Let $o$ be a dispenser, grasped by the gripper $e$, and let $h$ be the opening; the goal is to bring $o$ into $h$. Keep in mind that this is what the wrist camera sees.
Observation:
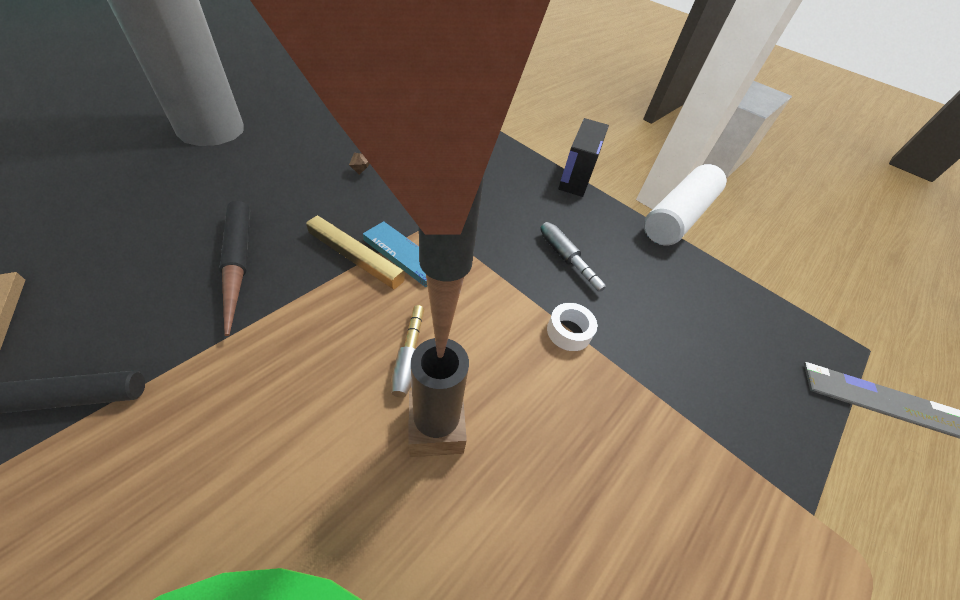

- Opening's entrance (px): [440, 362]
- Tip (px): [440, 354]
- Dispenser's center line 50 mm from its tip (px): [446, 248]
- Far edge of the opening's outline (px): [441, 345]
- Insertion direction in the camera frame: [-0.11, 0.62, 0.77]
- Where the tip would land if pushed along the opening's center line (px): [439, 365]

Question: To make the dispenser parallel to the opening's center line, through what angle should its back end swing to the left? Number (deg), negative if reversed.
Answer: 0

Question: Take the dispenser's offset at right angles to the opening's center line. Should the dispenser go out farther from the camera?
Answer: Yes

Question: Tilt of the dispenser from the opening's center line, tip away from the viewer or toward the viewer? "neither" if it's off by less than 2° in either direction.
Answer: neither
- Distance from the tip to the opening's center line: 1.3 mm
